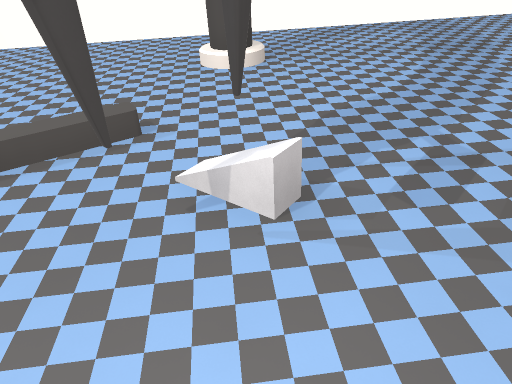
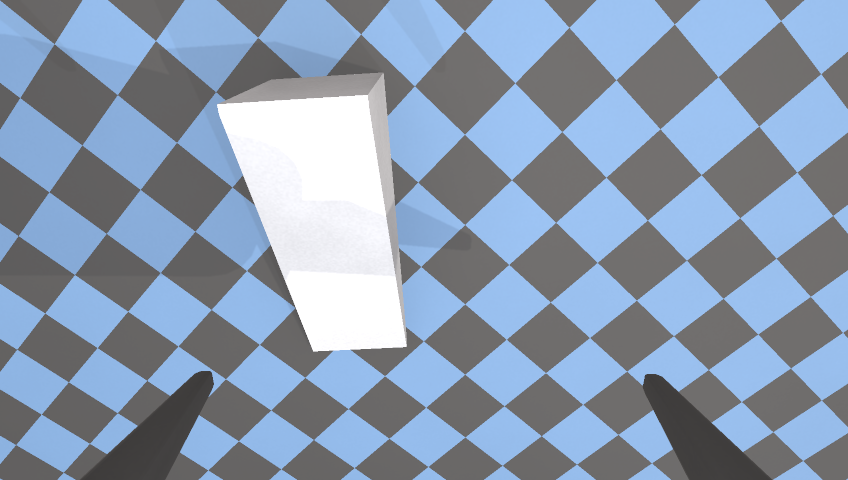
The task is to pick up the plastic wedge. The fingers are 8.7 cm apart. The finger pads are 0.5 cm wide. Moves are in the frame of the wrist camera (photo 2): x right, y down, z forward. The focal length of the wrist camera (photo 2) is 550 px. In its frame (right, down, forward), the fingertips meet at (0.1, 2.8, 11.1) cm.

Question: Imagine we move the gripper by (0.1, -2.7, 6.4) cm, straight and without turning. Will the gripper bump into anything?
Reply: Yes.
